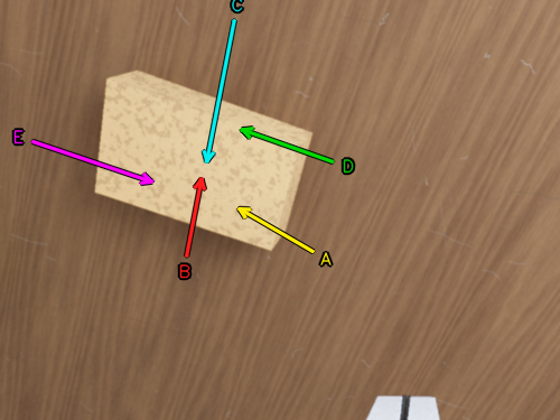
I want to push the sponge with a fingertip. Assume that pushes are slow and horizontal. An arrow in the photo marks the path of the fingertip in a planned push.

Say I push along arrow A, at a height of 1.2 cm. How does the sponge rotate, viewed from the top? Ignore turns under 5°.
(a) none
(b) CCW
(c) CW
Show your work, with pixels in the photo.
The push goes from [312, 251] to [239, 208].
In the photo, it goes mostly left.
The center of mass is at [205, 162].
The push's line passes below the center of mass.
Pushing left, below the center of mass, turns it clockwise.
Answer: c
